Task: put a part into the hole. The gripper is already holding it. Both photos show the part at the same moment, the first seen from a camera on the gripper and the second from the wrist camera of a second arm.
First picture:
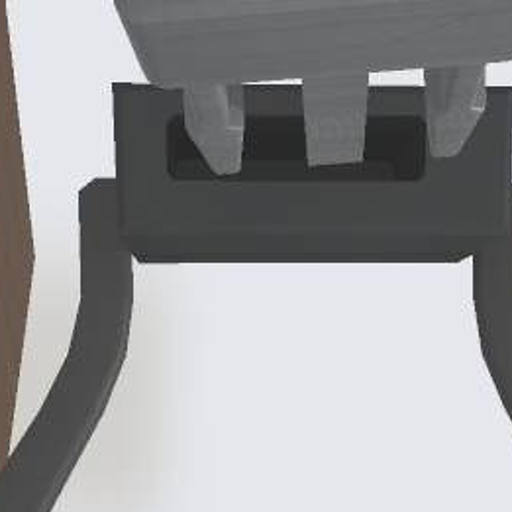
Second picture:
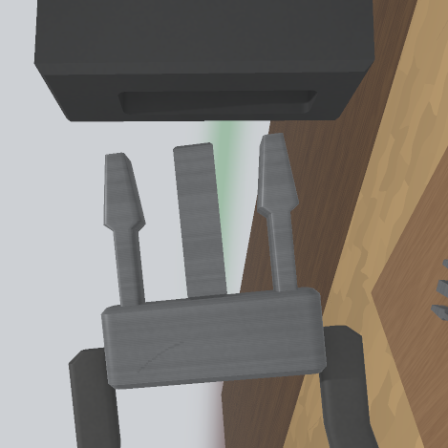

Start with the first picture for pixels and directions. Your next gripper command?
Tilt the part's back end 6 deg right and 8 deg toward the bottom of the picture, pivoting on its leading end. Turn it 3 deg clockwise, as seen from its back end. Shift the part 4 mm left. Then push it straight in.
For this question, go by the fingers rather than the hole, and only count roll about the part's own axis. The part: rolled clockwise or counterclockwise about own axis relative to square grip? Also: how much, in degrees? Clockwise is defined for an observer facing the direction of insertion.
3 deg counterclockwise
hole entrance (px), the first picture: [296, 148]
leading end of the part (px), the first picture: [333, 134]
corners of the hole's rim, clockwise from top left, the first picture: [165, 113], [426, 115], [424, 181], [167, 180]
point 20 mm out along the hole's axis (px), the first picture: [309, 106]
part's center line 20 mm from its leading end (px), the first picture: [333, 56]
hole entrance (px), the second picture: [216, 103]
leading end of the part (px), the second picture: [193, 149]
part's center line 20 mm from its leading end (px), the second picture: [204, 261]
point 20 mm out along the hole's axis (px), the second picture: [215, 211]
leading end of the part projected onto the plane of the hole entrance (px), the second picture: [194, 102]
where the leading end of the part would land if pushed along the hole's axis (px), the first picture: [326, 150]
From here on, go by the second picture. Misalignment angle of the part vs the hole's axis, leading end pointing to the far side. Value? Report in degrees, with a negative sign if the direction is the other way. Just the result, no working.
-8
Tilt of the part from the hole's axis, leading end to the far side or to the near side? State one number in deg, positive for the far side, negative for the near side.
-8
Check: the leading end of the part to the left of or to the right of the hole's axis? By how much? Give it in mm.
4 mm left
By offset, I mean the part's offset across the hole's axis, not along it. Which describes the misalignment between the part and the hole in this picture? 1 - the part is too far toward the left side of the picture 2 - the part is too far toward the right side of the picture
1
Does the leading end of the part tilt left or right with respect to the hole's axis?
left
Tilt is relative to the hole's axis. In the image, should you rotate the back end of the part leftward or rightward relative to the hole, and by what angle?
Leftward, 6°
